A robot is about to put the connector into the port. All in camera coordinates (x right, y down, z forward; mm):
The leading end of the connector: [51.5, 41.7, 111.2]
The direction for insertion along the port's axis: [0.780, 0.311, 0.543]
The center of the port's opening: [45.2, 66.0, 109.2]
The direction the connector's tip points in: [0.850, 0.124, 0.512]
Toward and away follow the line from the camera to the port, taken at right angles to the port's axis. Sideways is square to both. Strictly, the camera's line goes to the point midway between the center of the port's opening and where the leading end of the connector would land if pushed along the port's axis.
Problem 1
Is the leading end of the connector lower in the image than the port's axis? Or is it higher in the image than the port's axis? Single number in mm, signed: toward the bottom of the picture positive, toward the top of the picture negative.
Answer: -23
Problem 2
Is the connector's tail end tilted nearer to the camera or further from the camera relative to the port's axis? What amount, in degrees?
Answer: further, 7 degrees
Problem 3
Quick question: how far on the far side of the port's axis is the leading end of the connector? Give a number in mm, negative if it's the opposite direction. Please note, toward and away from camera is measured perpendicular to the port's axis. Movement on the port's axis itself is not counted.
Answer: -9
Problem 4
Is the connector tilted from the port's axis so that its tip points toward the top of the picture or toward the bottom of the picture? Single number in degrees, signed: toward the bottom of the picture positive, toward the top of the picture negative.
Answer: -9
